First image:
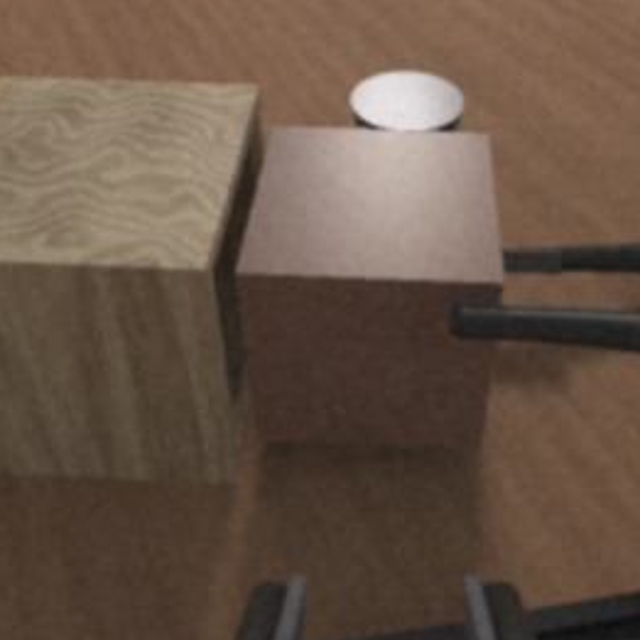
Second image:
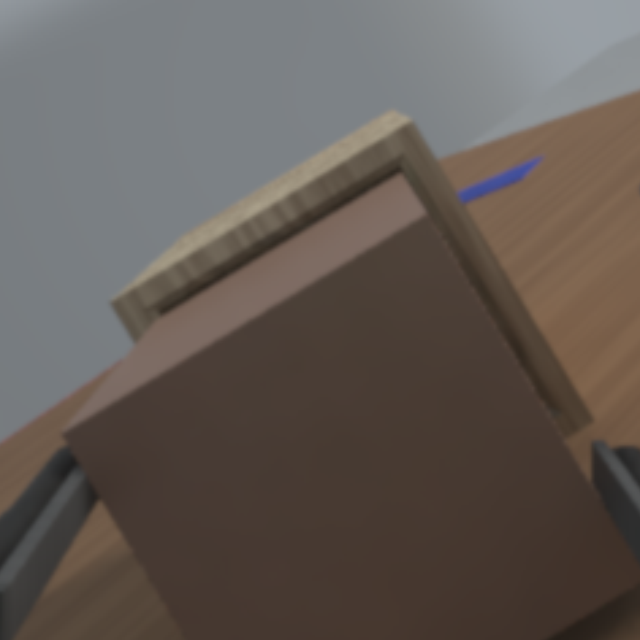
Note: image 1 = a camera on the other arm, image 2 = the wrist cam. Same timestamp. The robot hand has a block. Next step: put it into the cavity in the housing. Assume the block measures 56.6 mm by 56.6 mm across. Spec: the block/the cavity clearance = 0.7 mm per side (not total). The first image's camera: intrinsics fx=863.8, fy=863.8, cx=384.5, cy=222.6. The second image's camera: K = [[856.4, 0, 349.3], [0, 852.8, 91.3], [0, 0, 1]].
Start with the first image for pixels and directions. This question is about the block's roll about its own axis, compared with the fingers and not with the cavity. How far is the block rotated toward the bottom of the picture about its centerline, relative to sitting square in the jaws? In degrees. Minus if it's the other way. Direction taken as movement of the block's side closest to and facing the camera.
+31

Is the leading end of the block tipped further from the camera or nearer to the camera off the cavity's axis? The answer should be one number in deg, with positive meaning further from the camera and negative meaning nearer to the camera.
0

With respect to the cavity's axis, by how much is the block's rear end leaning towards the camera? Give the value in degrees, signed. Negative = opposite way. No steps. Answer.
0
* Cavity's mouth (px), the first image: (248, 279)
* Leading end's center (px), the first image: (264, 280)
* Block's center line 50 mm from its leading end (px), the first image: (460, 287)
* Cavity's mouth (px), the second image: (352, 361)
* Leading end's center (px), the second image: (352, 368)
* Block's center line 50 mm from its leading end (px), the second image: (354, 484)
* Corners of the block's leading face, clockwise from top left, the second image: (156, 320), (401, 172), (549, 416), (304, 564)
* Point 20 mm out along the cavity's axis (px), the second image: (353, 397)
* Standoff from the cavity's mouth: 4.1 mm
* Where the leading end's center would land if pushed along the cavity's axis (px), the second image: (352, 361)
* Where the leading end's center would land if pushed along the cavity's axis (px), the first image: (248, 279)
